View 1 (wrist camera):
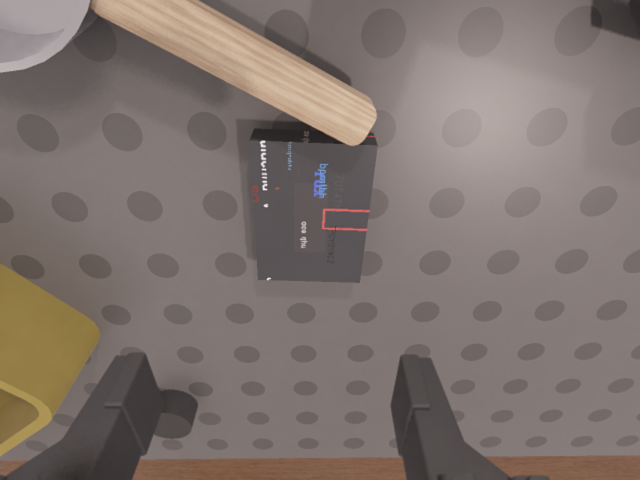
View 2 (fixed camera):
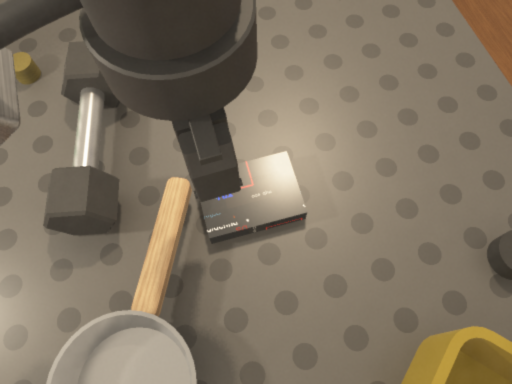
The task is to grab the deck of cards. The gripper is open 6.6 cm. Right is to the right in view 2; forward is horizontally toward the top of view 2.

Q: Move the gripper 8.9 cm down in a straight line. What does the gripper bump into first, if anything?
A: Nothing
